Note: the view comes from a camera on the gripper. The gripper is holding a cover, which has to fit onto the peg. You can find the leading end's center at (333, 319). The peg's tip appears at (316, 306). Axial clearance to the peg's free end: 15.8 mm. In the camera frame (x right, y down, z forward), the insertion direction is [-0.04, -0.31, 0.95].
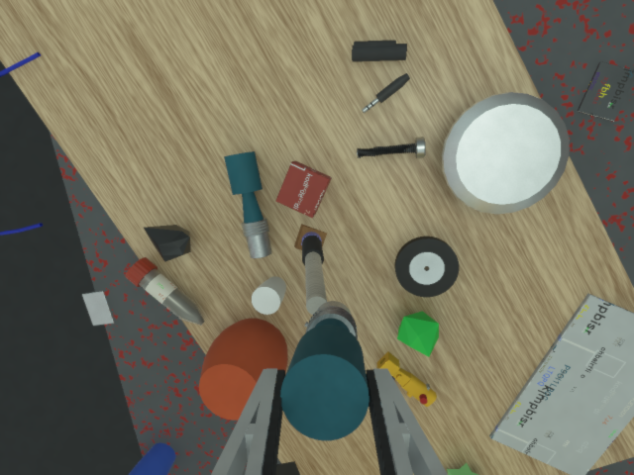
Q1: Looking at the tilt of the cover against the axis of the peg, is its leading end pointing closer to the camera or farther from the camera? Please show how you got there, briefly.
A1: Leading end at (333, 319)
50 mm back along its center line: (329, 355)
If it were straight, that would be at (344, 390)
The difference has a component of 32.3 px closer to the camera
At about 2.36 px/mm, that's 32.3 / 2.36 = 13.7 mm
Its rear end leans asin(13.7 / 50) = 16° that way, so its leading end points farther from the camera
=> farther
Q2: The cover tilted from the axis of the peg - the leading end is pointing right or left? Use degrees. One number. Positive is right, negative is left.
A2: 5
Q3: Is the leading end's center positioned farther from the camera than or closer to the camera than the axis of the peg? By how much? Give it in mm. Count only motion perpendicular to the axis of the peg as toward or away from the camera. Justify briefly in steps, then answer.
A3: Leading end at (333, 319), peg at (316, 306)
Gap along the axis ≈ 15.8 mm
Pushed straight on, it lands at (330, 303)
Its miss has a component of 0.5 px closer to the camera
Scale that way ≈ 1.7 px/mm
Offset = 0.5 / 1.7 = 0.3 mm
=> closer, 0.3 mm
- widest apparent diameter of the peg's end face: 21 px
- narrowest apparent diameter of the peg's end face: 19 px
